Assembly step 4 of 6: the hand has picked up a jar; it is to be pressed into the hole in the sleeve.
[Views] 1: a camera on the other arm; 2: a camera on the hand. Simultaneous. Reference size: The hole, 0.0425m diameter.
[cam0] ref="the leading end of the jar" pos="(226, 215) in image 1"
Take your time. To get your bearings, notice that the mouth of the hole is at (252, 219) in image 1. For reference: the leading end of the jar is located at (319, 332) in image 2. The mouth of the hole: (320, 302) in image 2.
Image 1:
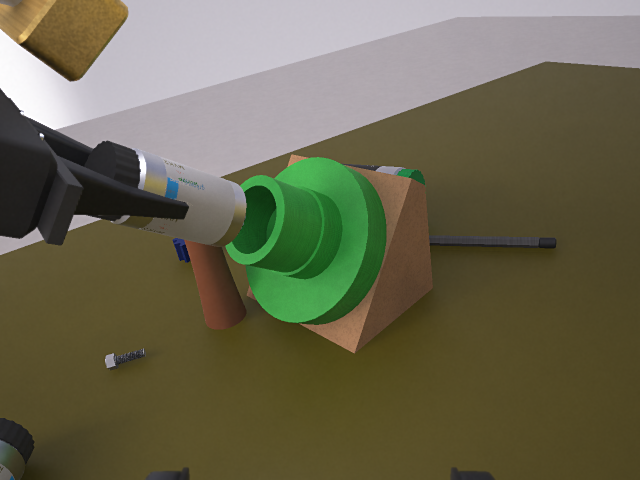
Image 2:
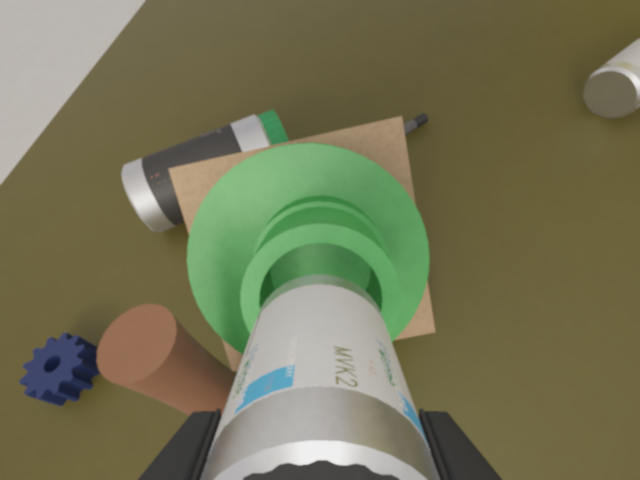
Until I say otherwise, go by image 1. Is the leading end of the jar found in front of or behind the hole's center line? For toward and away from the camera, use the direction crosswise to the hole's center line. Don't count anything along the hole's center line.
behind
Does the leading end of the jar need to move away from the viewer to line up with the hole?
no
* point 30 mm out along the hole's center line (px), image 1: (211, 207)
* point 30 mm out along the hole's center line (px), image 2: (321, 348)
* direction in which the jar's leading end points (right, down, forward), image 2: [0.00, -0.26, 0.97]
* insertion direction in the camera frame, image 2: [0.00, -0.26, 0.97]
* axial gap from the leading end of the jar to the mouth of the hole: 18.0 mm
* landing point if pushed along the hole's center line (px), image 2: (319, 306)
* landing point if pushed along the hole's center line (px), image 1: (250, 221)
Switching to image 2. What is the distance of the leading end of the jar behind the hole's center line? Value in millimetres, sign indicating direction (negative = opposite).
1.8
